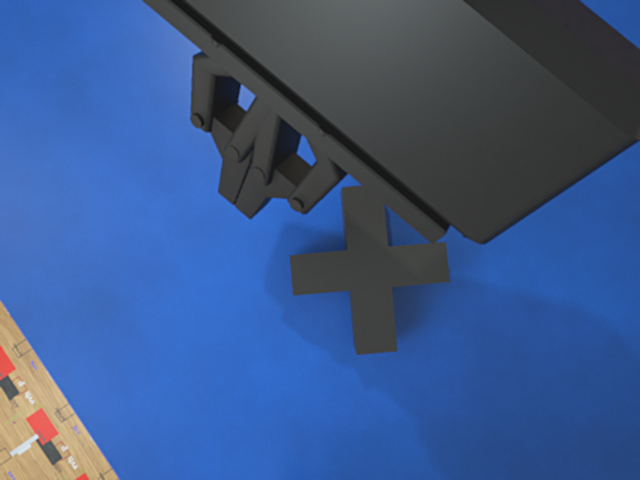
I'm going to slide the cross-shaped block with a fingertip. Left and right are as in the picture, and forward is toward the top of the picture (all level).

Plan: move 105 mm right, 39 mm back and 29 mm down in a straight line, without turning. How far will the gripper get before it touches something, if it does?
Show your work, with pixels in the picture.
Path of the gripper's tip: (243, 197) to (494, 295)
Height above the table: 67 mm to 38 mm
Nothing is in the way.
Answer: All the way
